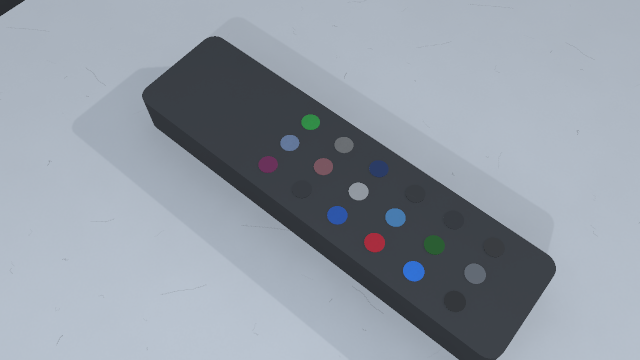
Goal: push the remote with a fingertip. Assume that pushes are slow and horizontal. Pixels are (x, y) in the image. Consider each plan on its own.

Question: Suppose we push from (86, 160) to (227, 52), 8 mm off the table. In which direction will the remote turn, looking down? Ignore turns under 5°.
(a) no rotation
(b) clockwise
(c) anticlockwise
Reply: b

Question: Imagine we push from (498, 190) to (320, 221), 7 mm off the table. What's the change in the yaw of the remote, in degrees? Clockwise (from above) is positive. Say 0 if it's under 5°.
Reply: 25

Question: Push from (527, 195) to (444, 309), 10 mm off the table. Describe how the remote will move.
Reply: It slides, and turns clockwise by about 25° (seen from above).

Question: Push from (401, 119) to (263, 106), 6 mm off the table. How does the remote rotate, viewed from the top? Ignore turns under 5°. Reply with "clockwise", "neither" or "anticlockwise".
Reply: anticlockwise

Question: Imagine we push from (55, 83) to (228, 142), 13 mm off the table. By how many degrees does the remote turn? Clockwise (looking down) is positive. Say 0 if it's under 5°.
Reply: 14

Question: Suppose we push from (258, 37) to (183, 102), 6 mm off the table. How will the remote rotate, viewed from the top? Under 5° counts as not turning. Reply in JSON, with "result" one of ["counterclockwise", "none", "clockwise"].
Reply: {"result": "counterclockwise"}

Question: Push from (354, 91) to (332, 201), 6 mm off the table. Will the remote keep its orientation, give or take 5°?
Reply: Yes
